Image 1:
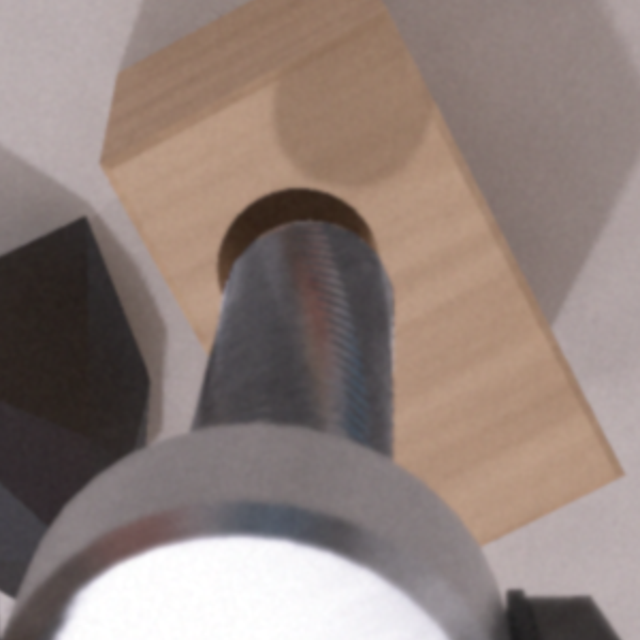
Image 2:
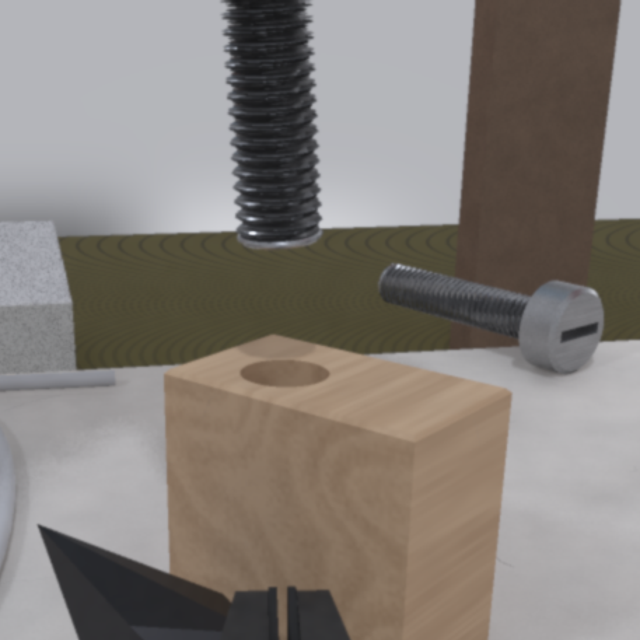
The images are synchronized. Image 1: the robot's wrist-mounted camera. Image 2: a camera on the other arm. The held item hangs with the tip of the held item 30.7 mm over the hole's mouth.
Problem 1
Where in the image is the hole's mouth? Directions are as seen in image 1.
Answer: [298, 267]
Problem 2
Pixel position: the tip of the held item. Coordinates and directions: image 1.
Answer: [310, 300]
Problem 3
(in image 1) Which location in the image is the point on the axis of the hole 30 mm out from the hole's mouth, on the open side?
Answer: [309, 331]
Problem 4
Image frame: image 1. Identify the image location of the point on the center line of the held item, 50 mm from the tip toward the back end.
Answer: [289, 450]
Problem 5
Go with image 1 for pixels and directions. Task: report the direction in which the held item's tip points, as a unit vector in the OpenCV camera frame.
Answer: [0.07, -0.34, 0.94]
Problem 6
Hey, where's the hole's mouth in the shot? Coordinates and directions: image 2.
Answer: [284, 373]
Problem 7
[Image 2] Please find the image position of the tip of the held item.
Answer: [279, 238]
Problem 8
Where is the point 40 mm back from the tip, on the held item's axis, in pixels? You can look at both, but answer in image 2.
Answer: [269, 51]
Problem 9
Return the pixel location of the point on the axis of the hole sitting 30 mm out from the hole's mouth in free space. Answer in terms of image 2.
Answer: [286, 245]
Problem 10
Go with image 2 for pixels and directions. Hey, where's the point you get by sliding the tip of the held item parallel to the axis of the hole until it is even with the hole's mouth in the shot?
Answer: [278, 368]
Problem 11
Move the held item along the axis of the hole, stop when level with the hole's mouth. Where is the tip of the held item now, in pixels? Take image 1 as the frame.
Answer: [299, 238]
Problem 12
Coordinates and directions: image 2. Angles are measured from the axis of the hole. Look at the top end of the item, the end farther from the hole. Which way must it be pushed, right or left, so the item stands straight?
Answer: Right
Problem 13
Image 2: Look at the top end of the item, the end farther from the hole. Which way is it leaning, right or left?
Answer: Left
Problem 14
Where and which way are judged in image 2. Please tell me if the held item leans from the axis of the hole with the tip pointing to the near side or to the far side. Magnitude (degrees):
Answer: Far side, 3°
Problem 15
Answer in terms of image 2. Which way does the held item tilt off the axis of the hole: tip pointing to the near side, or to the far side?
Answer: Far side
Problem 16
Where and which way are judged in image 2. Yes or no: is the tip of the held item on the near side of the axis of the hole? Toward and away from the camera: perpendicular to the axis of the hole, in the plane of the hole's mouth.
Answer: No
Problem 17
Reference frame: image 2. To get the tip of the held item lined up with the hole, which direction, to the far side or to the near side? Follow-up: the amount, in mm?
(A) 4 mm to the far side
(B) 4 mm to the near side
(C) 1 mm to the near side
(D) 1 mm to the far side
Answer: B
